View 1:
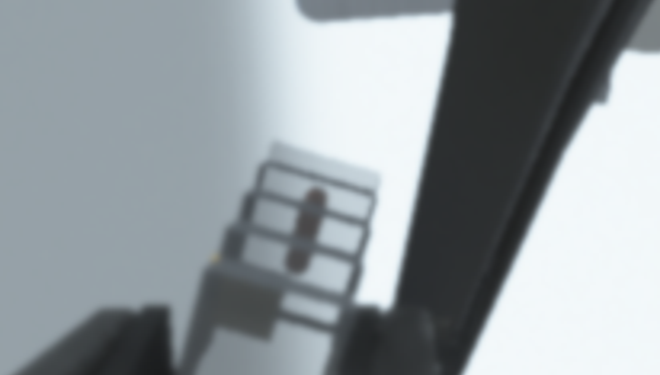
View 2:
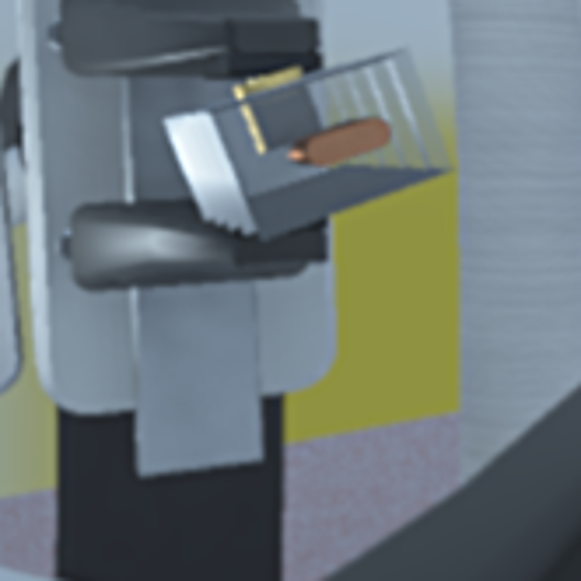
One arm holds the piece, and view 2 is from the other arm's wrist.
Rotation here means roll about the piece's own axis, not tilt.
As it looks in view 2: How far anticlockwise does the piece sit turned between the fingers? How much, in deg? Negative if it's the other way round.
+18
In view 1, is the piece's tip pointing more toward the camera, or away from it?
Away
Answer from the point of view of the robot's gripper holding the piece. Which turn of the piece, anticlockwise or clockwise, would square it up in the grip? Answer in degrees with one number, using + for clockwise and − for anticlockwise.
-18
